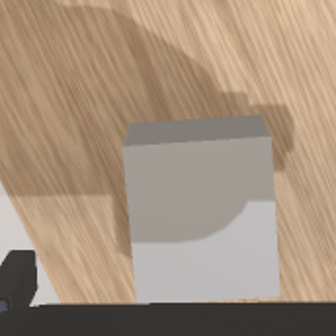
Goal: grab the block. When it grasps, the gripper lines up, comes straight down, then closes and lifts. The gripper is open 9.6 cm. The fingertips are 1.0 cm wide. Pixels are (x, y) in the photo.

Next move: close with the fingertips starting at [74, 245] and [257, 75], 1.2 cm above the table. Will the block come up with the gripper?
No
